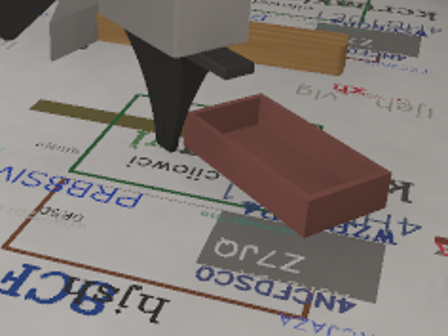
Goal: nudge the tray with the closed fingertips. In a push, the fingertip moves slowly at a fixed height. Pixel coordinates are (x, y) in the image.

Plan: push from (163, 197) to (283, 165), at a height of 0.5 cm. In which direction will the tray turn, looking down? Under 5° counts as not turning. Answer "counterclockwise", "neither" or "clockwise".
neither
